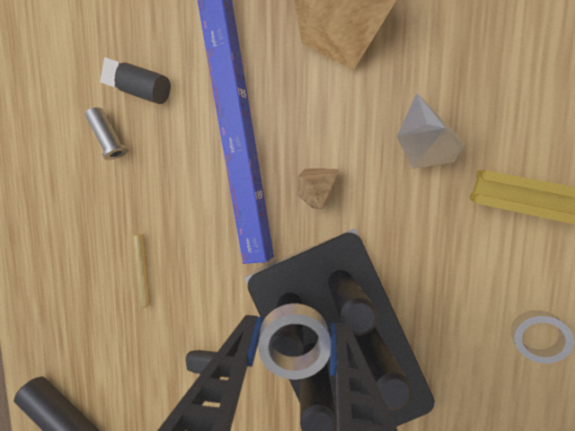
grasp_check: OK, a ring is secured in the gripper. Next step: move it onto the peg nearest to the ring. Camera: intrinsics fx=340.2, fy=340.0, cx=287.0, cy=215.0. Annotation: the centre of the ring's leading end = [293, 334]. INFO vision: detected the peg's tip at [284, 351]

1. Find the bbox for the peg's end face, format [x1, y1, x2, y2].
[270, 336, 298, 365]
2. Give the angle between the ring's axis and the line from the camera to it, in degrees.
32
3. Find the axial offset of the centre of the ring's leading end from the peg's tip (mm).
7.1
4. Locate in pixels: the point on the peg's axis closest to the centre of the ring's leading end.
[283, 359]
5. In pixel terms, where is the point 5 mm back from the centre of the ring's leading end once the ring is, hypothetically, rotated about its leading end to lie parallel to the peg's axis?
[293, 340]
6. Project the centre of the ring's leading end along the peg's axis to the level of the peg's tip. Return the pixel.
[294, 327]
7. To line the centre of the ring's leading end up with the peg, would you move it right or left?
left
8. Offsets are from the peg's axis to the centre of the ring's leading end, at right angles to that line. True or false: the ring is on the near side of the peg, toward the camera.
True
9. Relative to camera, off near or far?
Near
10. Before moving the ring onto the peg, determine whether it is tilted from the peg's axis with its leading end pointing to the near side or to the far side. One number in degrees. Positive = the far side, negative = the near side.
-11
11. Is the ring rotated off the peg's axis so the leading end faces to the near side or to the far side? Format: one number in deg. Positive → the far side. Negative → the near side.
-11
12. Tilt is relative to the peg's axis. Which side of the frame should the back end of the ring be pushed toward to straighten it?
Left
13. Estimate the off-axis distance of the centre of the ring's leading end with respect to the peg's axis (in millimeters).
9.3
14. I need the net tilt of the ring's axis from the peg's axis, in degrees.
12
